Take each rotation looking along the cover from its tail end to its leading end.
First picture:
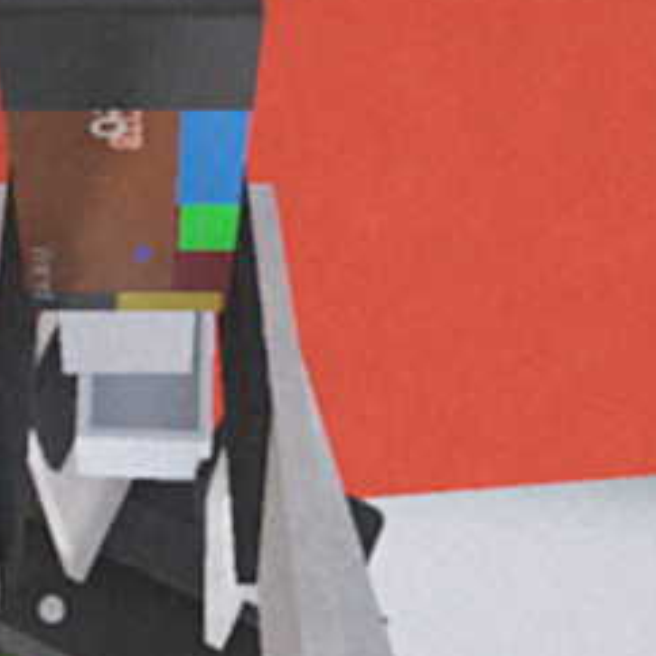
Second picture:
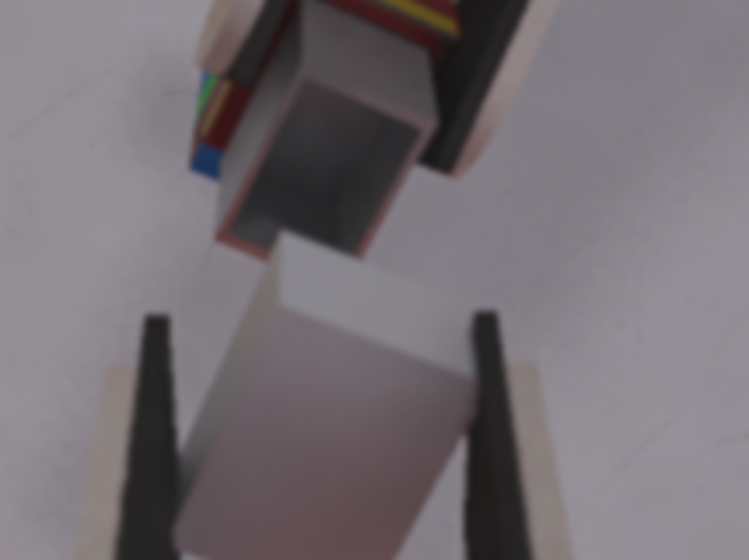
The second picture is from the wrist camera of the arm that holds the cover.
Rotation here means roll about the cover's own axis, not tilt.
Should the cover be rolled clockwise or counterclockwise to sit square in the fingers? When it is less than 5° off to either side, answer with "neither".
Counterclockwise
